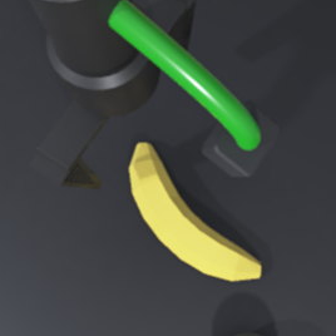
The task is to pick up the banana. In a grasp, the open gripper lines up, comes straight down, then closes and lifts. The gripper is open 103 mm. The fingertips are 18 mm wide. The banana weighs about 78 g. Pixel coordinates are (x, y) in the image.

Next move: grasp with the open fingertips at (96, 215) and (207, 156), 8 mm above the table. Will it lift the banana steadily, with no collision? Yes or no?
Yes
